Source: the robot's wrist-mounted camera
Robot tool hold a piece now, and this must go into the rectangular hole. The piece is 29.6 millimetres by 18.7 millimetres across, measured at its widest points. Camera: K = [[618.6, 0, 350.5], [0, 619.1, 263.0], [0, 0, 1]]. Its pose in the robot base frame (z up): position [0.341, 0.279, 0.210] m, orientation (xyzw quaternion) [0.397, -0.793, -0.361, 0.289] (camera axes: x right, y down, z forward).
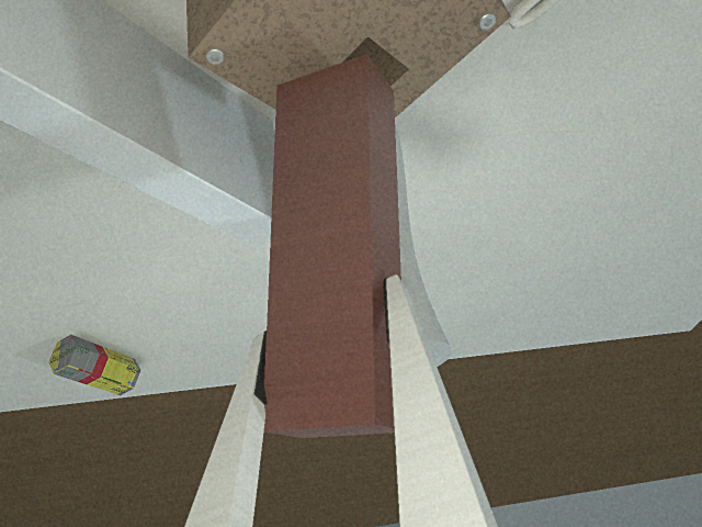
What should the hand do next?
Tilt the piece's rear end 12 degrees right and 13 degrees to the near side, pivoting on its tip. Twist it 18 degrees counterclockwise, as seen from its rear end. Shift the piece 6.1 mm right and 9.5 mm to the far side. Then push it straight in.
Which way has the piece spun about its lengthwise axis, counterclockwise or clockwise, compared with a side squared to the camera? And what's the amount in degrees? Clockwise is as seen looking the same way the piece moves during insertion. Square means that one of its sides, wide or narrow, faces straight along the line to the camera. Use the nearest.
28 degrees counterclockwise
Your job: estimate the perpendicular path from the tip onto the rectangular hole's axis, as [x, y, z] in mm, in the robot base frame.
[-11.0, -2.4, 0.0]
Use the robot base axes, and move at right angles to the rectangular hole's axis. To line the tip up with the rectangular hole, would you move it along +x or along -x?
-x
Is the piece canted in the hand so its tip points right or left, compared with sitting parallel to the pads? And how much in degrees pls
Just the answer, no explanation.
15 degrees right
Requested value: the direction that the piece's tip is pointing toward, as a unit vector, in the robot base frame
[0.13, -0.27, -0.96]
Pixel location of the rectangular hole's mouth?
(355, 85)
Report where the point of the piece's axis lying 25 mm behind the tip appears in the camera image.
(335, 161)
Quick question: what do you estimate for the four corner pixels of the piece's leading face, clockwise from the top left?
(276, 85), (367, 54), (393, 91), (308, 117)
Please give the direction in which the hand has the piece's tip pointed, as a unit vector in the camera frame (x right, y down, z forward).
[-0.01, -0.93, 0.36]
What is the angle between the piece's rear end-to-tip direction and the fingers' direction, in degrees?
32
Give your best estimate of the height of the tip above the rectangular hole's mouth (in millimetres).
10.1
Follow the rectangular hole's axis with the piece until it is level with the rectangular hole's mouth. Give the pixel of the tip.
(330, 67)
